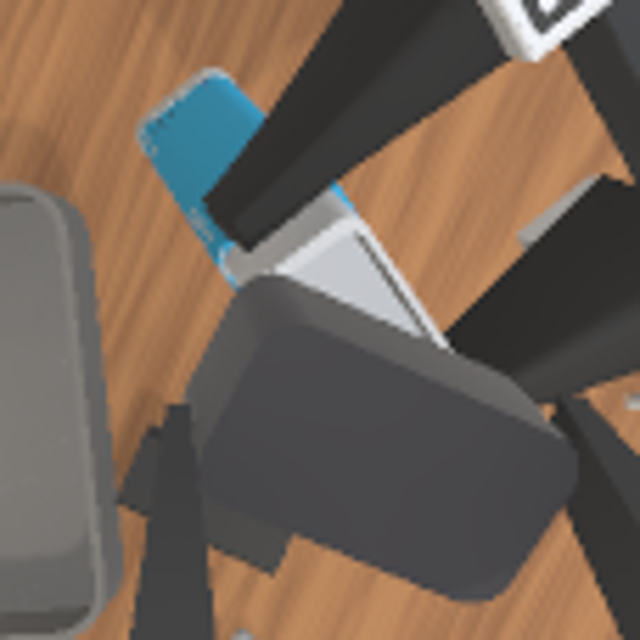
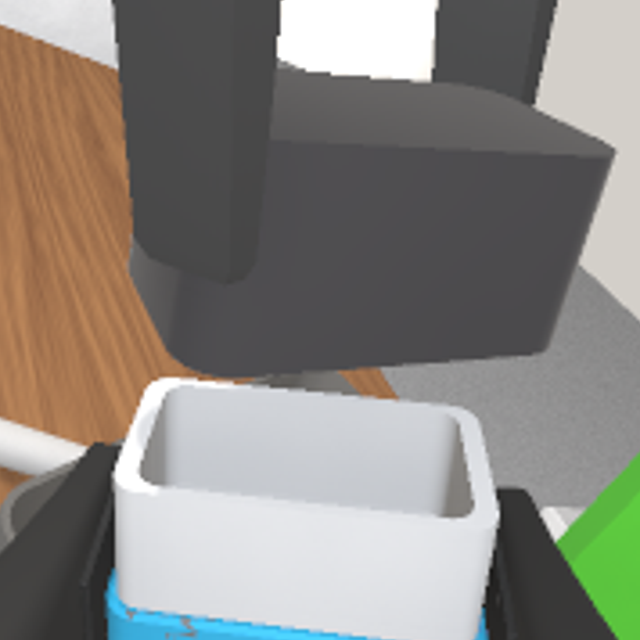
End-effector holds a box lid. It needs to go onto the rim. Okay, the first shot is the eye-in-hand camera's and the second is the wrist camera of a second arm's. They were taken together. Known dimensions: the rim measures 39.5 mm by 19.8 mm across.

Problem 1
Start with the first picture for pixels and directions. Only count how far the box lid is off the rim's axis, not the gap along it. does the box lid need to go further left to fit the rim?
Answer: no

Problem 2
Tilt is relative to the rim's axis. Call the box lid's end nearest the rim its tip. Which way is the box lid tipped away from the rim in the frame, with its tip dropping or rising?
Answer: dropping

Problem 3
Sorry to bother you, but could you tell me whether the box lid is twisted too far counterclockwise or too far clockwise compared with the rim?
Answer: Counterclockwise

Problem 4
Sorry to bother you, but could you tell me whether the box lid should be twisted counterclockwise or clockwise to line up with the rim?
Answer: Clockwise

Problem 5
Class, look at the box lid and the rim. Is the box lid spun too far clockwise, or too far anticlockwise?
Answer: anticlockwise

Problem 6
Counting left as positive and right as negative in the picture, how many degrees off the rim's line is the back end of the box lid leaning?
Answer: 6°

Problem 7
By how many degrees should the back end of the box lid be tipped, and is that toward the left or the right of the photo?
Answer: 6°, toward the right.

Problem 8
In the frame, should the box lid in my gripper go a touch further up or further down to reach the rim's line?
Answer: up

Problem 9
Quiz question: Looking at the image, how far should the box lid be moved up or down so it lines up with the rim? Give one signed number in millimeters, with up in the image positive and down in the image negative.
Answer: +2.0 mm

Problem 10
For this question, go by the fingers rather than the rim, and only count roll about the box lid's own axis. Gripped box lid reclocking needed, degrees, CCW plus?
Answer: +26°

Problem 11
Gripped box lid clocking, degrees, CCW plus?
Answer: -26°

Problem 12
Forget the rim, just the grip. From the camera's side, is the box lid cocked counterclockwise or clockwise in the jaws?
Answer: clockwise
